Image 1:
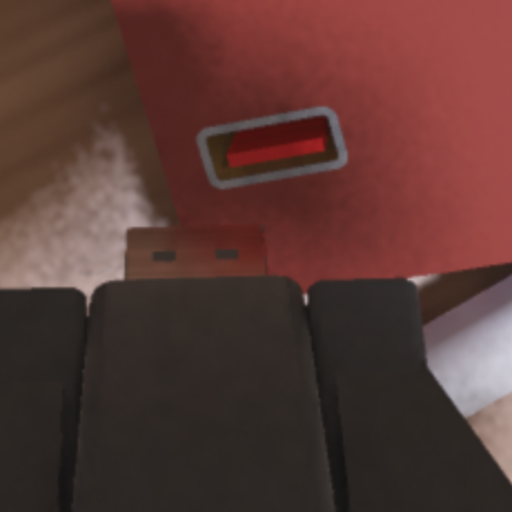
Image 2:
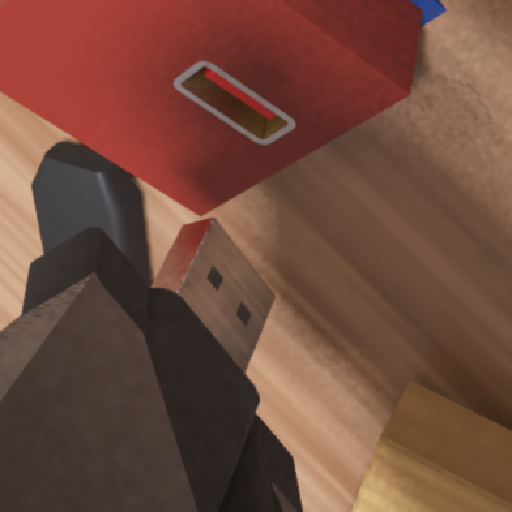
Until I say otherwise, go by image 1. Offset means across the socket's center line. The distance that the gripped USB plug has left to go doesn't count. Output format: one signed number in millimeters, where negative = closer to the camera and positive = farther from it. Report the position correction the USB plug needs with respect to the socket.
-2

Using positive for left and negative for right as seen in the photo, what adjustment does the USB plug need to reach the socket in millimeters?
-3 mm

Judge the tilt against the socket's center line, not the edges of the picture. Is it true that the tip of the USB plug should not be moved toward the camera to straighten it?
No

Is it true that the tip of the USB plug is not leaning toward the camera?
Yes

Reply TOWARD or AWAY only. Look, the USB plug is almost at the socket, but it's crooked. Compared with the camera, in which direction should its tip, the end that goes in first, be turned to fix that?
TOWARD

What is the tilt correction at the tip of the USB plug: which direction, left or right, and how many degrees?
Right, 11°

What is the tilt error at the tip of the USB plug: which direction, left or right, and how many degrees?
Left, 11°

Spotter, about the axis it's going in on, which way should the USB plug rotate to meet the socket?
Counterclockwise

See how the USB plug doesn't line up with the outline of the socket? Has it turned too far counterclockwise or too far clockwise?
clockwise
